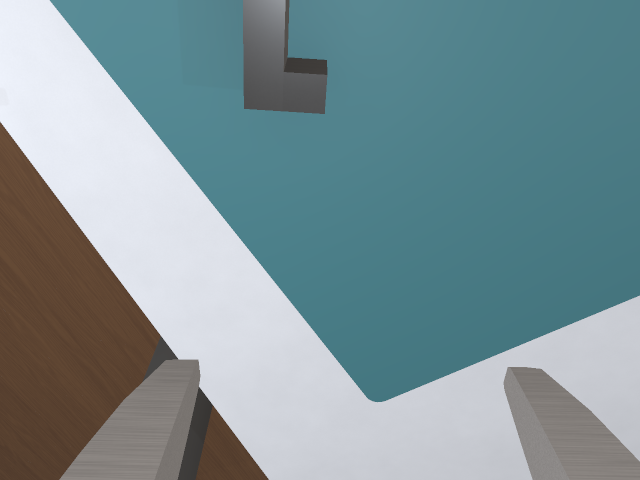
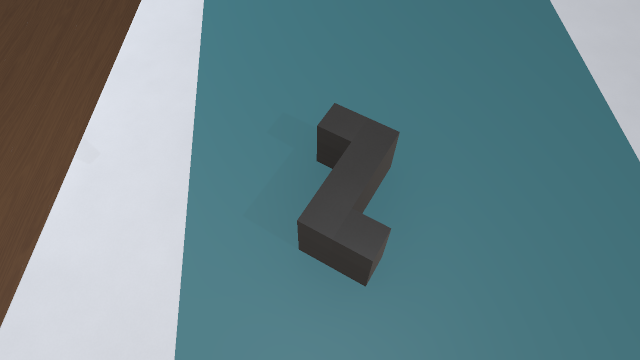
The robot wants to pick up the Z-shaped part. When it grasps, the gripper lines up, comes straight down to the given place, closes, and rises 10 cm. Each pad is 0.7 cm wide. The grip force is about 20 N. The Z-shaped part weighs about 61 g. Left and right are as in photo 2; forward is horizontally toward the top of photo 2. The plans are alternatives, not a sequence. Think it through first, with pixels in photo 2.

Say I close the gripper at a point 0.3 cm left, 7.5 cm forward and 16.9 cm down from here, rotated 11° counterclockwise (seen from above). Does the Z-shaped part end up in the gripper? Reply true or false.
Open fingertips: [284, 156] and [425, 192]
Their height above the table: 1.8 cm
Way in: clear.
The fingers overlap it by 1.5 cm from their tips.
Width at the pads: 2.0 cm
Once gripped, the pads press on it about 10° from head-on.
Weight: about 61 g
Center of mass: [349, 190], 1.0 cm horizontally from the middle of where it's gripped
The pads can hold that.
Answer: true

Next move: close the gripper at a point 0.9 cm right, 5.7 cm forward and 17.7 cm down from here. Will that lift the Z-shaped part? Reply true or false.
Open fingertips: [313, 181] and [447, 244]
Their height above the table: 0.9 cm
Way in: clear.
The fingers overlap it by 2.3 cm from their tips.
Width at the pads: 1.8 cm
Once gripped, the pads press on it head-on.
Weight: about 61 g
Center of mass: [349, 190], 0.1 cm horizontally from the middle of where it's gripped
The pads can hold that.
Answer: true
